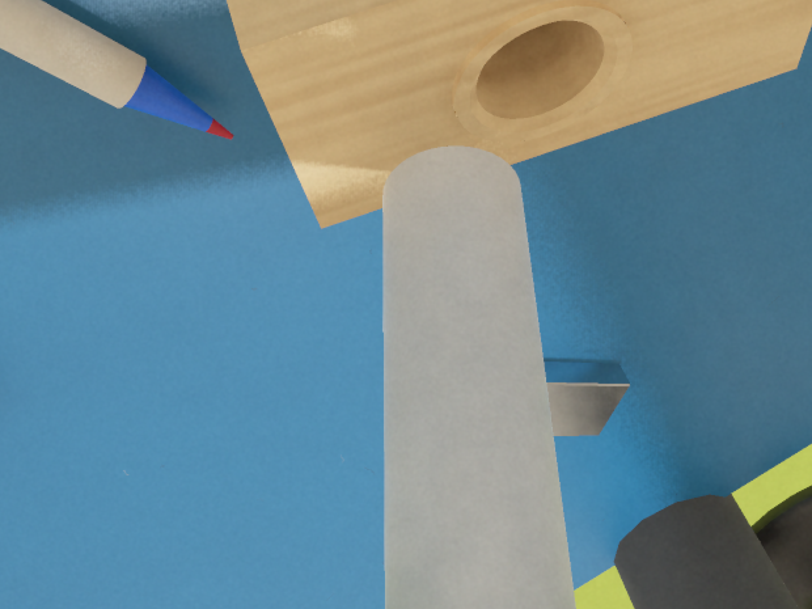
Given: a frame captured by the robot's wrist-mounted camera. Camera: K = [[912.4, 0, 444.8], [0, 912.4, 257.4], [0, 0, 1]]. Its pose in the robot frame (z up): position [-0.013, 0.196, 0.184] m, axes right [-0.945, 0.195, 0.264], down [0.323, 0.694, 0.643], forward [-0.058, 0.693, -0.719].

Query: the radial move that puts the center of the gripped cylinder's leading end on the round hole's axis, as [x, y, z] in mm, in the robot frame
[-20.6, -5.5, 1.7]
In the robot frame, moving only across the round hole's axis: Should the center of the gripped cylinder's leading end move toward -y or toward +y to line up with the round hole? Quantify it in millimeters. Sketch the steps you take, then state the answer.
Move to the right ≈ 21.3 mm, along [-0.98, -0.18, 0.06]
Move further from the camera ≈ -1.7 mm, along [-0.19, 0.94, -0.29]
y: 21.3 × -0.18 + -1.7 × 0.94 = -5.4 mm
=> -y, 5.4 mm
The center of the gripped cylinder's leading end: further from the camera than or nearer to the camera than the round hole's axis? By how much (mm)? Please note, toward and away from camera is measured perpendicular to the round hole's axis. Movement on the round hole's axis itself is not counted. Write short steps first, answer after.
Tip at (451, 186), round hole at (544, 79)
Gap along the axis ≈ 10.5 mm
Pushed straight in, it lands at (432, 138)
Its miss has a component of 6.0 px further from the camera
Scale that way ≈ 3.53 px/mm
Offset = 6.0 / 3.53 = 1.7 mm
=> Further, 1.7 mm
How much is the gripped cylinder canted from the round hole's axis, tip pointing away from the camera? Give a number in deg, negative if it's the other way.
+12
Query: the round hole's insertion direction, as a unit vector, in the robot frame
[0.00, -0.30, -0.96]
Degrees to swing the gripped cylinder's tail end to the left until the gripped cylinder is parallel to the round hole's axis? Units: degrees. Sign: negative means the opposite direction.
-12
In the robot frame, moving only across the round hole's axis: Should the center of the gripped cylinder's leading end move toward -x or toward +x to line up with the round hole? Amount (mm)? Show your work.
Move to the right ≈ 21.3 mm, along [-0.98, -0.18, 0.06]
Move further from the camera ≈ -1.7 mm, along [-0.19, 0.94, -0.29]
x: 21.3 × -0.98 + -1.7 × -0.19 = -20.6 mm
=> -x, 20.6 mm
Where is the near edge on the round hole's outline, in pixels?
(530, 37)
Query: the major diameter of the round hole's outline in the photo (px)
139 px
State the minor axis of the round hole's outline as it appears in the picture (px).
82 px
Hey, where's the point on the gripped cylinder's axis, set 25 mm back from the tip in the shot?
(459, 310)
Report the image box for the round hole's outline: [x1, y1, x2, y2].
[479, 27, 607, 125]
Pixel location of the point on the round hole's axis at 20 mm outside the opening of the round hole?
(590, 172)
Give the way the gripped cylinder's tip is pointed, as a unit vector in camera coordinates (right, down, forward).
[-0.05, -0.79, 0.61]
